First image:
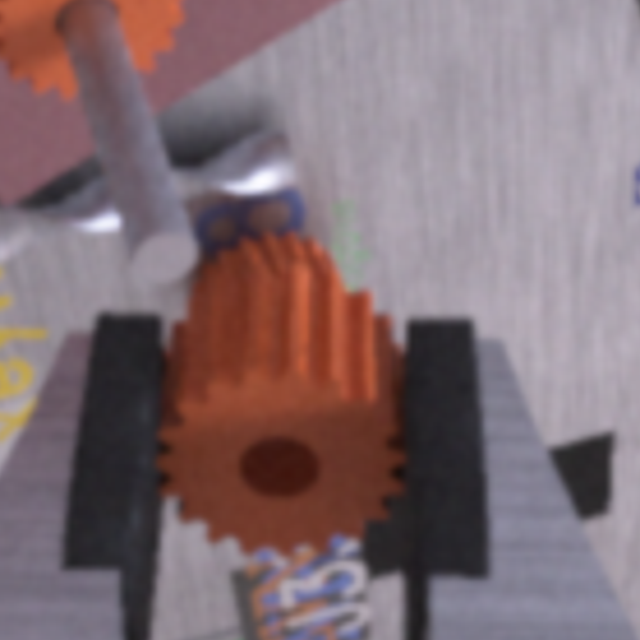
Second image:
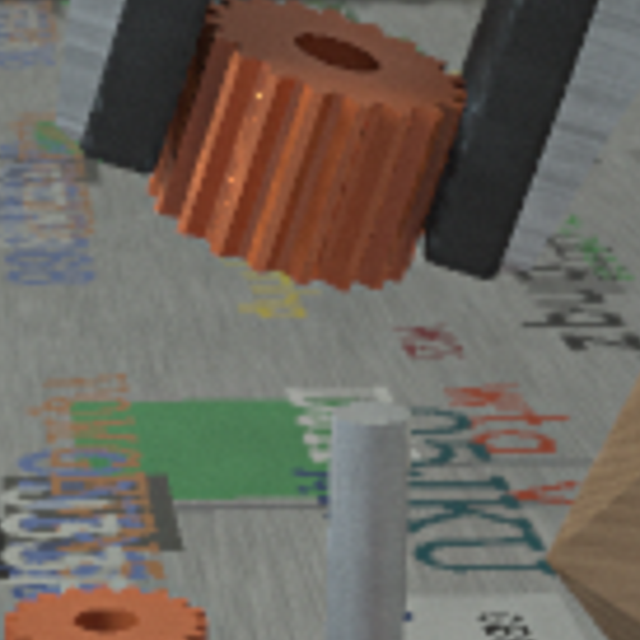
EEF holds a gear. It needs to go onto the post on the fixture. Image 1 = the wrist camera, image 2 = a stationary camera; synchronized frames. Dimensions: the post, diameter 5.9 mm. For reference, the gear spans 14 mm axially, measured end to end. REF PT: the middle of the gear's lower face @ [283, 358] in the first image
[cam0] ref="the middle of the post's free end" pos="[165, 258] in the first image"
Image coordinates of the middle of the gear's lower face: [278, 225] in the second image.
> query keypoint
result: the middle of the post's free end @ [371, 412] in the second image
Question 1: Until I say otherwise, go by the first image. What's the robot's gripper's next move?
Swing the gear's tail end 14° right and 12° away from the camera, pivoting on its leading end. Shift the gear 6.9 mm left and 1.8 mm towards the camera. Then push it straight on.
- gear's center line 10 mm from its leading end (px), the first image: [280, 436]
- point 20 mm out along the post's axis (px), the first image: [219, 425]
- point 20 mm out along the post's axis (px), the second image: [378, 146]
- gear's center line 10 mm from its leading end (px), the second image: [320, 101]
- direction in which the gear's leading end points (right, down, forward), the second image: [-0.30, 0.89, 0.35]
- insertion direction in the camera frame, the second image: [-0.02, 0.98, 0.22]
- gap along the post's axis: 13.9 mm
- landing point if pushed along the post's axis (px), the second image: [274, 409]
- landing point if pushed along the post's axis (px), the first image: [242, 246]
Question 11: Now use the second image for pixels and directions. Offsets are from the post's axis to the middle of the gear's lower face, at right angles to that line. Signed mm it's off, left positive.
7.1 mm
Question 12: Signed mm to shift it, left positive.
-7.1 mm
